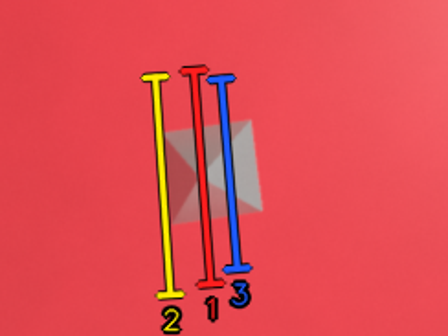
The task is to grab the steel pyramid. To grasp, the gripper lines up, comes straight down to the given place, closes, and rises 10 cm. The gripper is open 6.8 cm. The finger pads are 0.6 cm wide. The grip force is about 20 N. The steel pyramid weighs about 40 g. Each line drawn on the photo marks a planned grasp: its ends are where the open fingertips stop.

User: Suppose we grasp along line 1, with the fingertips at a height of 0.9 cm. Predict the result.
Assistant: It slips out of the fingers as they lift.
